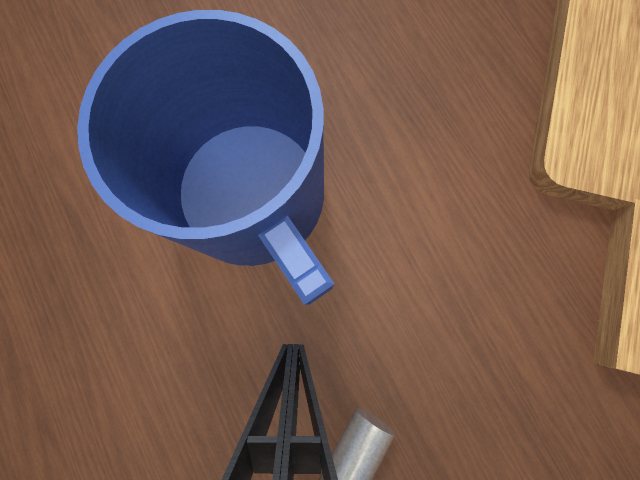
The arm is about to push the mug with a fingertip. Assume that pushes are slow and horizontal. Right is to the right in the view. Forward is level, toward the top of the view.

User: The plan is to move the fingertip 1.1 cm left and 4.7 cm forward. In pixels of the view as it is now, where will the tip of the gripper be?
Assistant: (262, 215)

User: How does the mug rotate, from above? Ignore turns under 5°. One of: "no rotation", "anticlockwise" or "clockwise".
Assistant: anticlockwise
